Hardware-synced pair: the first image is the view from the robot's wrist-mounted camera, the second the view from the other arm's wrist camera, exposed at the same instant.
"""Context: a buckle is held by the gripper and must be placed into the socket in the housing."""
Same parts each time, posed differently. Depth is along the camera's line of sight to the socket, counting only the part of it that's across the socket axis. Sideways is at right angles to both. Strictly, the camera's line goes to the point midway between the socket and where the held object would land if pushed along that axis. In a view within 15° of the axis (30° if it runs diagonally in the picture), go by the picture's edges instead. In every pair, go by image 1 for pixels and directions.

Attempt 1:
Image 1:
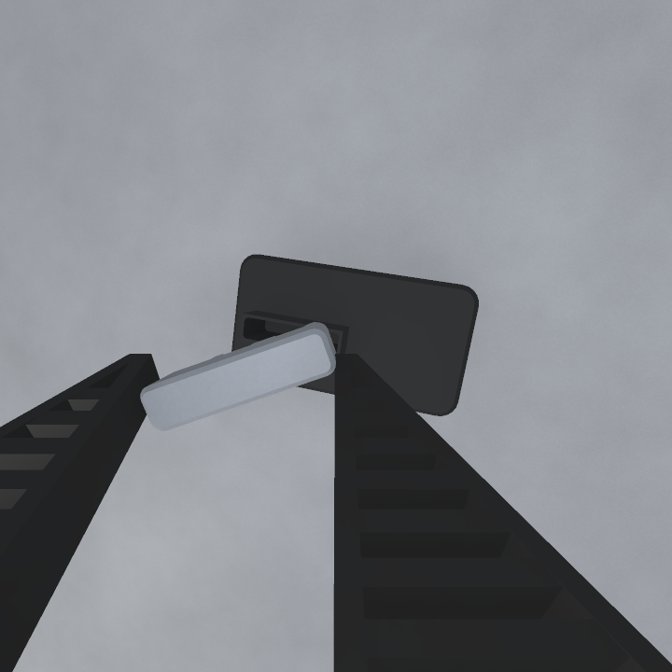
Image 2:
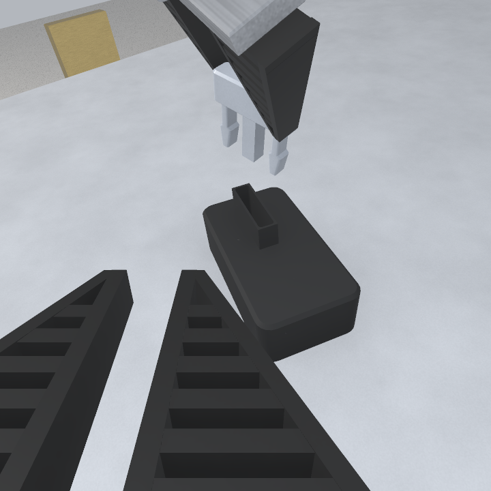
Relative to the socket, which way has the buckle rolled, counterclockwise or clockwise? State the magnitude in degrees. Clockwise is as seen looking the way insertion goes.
28 degrees counterclockwise

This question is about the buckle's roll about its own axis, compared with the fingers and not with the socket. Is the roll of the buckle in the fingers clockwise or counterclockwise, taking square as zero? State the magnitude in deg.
19 degrees counterclockwise

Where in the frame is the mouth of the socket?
[289, 335]

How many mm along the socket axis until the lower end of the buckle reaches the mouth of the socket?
31.4 mm

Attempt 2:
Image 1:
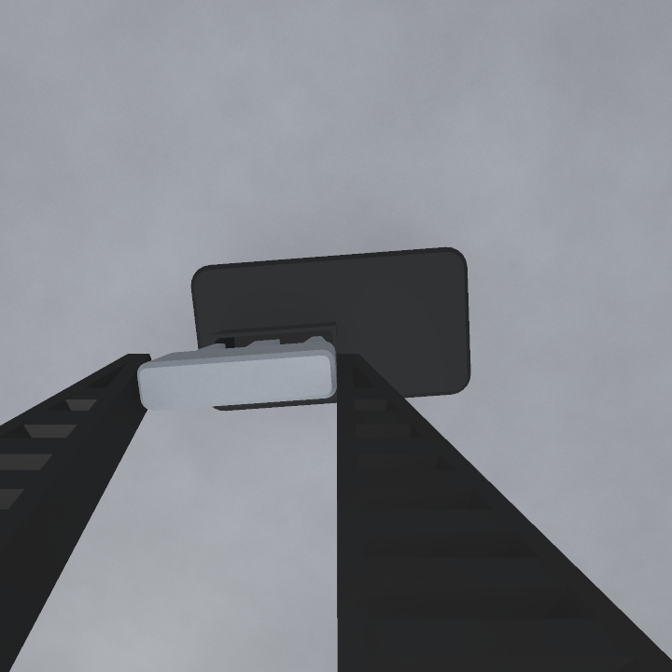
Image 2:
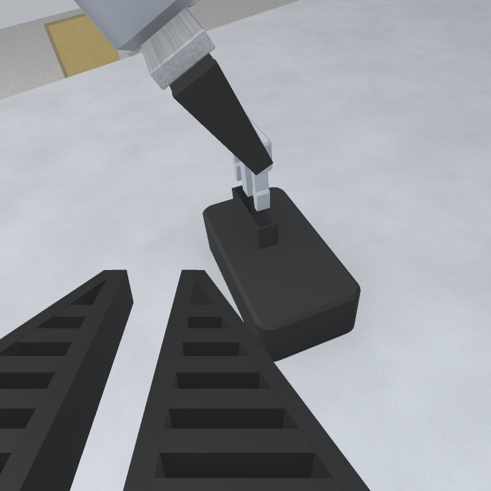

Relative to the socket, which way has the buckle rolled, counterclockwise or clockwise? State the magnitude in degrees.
0 degrees

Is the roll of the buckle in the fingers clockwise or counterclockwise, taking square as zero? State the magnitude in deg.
4 degrees counterclockwise

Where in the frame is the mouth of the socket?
[274, 347]

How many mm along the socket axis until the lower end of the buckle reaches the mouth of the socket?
8.2 mm

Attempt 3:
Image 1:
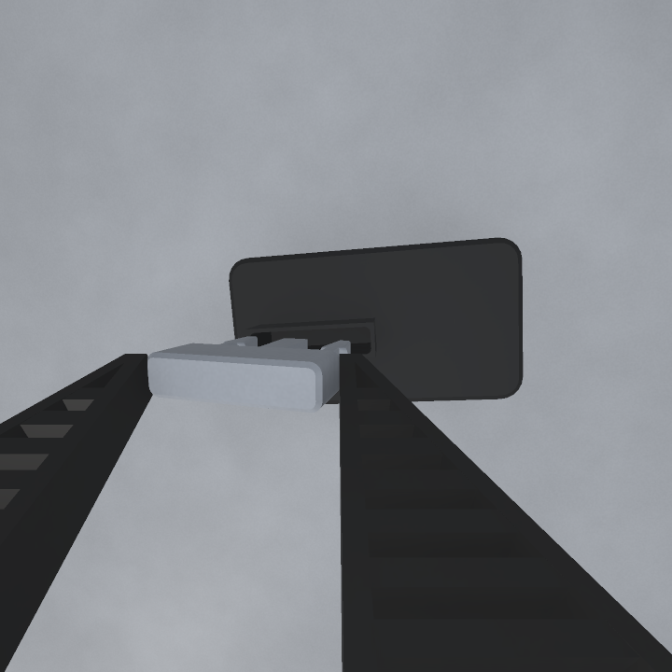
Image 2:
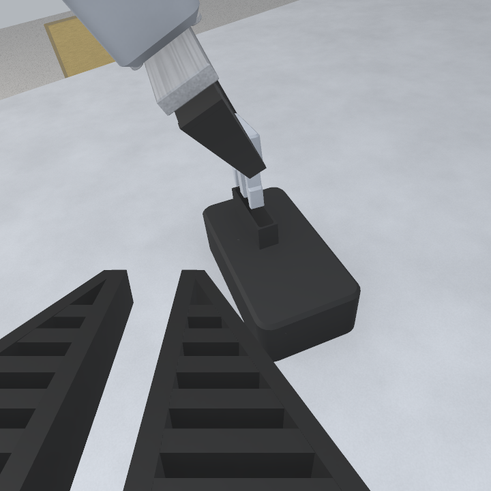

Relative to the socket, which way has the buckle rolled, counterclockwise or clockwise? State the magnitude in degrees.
4 degrees clockwise

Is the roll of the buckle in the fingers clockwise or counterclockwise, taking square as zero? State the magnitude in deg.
0 degrees

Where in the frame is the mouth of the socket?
[309, 343]

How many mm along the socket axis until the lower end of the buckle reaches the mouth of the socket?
5.6 mm

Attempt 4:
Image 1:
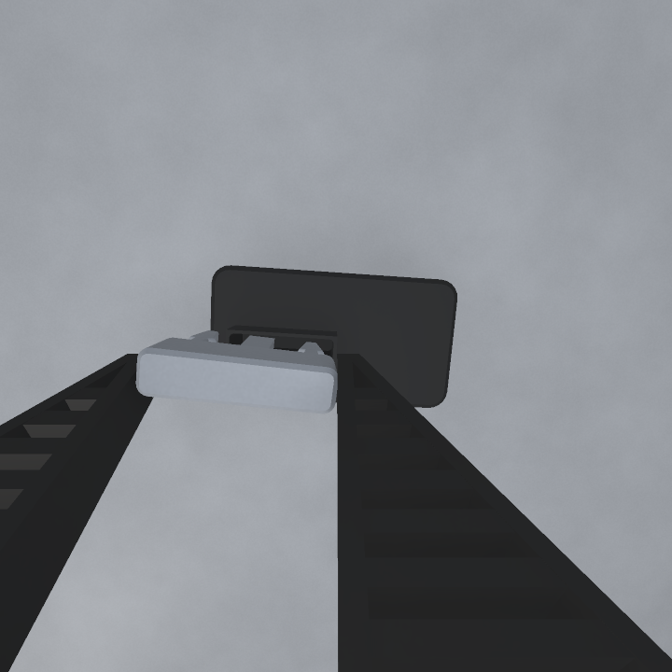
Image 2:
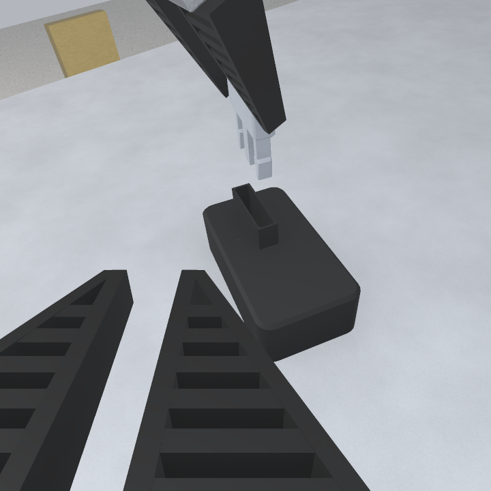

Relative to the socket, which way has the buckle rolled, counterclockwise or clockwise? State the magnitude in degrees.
4 degrees clockwise

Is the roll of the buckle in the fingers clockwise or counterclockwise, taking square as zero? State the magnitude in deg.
7 degrees clockwise

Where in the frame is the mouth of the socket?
[281, 347]

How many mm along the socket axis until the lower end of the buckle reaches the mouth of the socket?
24.3 mm

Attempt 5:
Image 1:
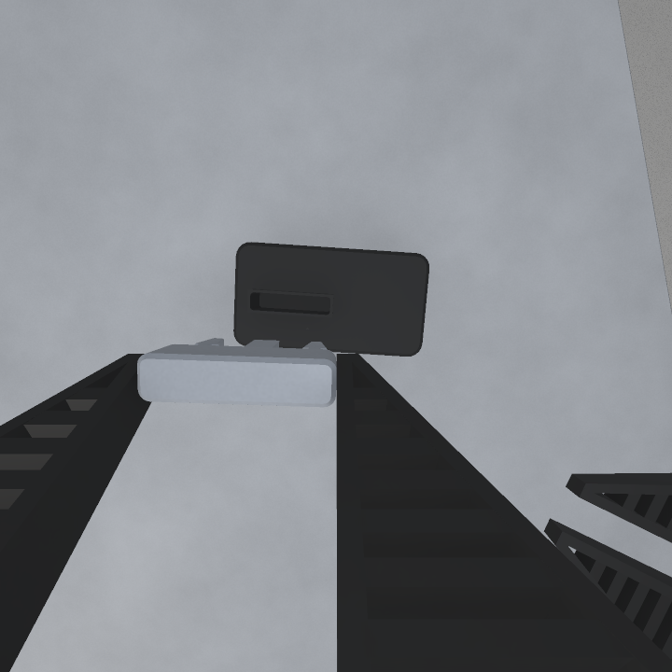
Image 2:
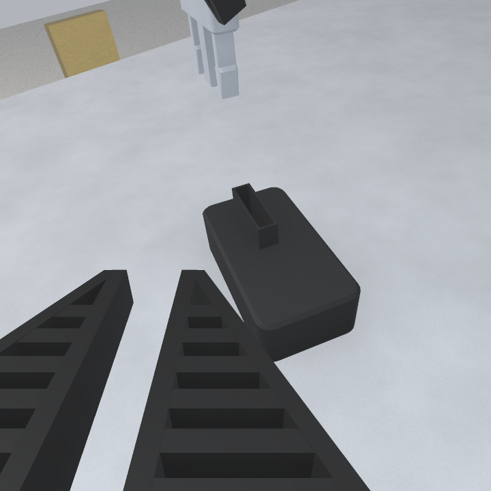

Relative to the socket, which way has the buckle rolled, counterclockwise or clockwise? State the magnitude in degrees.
2 degrees counterclockwise

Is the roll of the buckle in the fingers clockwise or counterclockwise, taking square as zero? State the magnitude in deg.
2 degrees clockwise

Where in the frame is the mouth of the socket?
[290, 303]

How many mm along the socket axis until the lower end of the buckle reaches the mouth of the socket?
67.4 mm

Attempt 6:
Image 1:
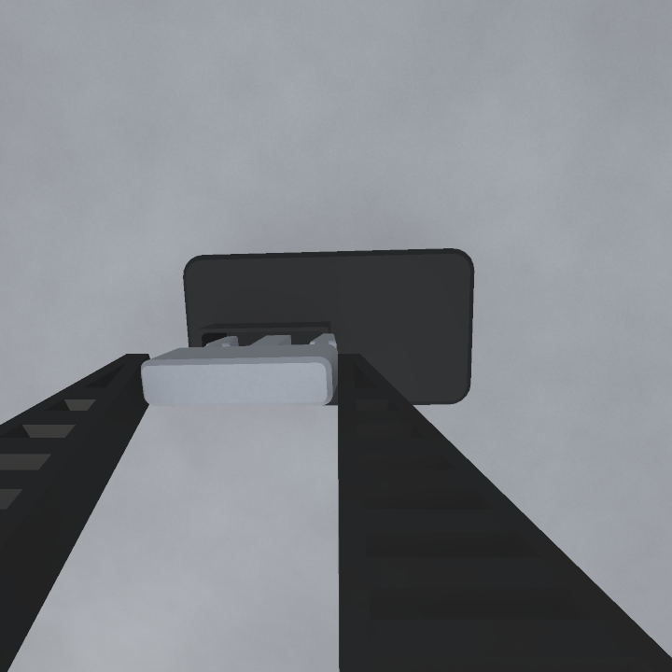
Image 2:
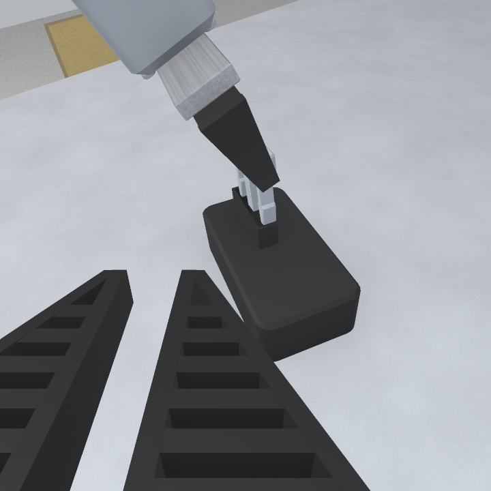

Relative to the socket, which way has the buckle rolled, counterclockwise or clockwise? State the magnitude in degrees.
1 degree counterclockwise

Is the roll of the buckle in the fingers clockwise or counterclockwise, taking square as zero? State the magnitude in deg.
3 degrees counterclockwise

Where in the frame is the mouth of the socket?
[262, 345]

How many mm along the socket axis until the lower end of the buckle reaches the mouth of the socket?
2.9 mm
